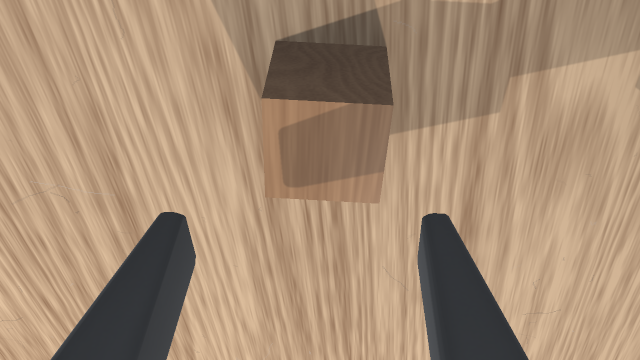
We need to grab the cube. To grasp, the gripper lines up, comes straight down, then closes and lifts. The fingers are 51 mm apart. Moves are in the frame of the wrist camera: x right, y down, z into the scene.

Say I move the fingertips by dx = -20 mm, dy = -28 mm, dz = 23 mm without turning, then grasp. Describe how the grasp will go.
A finger hits the cube on the way in.

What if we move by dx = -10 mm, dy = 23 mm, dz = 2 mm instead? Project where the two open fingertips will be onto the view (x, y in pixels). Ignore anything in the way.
(149, 336) and (372, 340)

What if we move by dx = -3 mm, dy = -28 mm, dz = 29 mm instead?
(205, 127) and (388, 126)

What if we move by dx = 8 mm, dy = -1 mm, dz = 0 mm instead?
(227, 233) and (456, 234)

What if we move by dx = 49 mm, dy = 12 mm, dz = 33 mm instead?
(389, 267) and (571, 269)

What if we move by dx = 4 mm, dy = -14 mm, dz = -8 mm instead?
(202, 172) and (448, 172)
